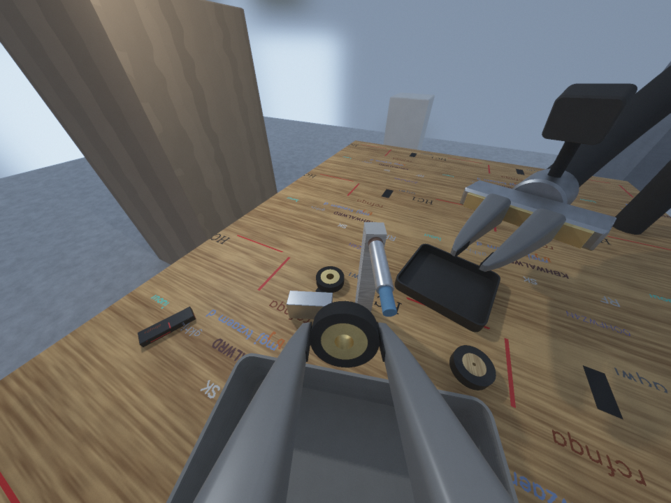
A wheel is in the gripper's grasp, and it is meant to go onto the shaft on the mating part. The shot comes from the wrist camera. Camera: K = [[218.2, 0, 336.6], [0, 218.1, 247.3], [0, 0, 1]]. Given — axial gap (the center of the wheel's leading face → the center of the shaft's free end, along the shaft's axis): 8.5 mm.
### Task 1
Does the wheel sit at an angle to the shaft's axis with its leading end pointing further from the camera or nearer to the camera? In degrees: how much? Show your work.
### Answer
Leading end at (345, 327)
10 mm back along its center line: (344, 338)
If it were straight, that would be at (345, 342)
The difference has a component of 2.7 px nearer to the camera
At about 0.77 px/mm, that's 2.7 / 0.77 = 3.5 mm
Its back end leans asin(3.5 / 10) = 20° that way, so its leading end points further from the camera
=> 20° further
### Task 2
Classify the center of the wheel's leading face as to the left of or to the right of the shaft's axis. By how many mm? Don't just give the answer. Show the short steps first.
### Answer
Leading end at (345, 327), shaft at (389, 313)
Gap along the axis ≈ 8.5 mm
Pushed straight on, it lands at (344, 315)
Its miss has a component of 45.1 px to the left
Scale that way ≈ 1.47 px/mm
Offset = 45.1 / 1.47 = 30.7 mm
=> 30.7 mm left
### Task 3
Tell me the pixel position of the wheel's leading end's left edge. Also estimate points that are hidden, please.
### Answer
(313, 329)
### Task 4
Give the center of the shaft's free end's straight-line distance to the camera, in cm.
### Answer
15.9 cm
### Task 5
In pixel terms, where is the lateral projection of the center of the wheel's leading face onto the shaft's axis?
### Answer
(392, 324)
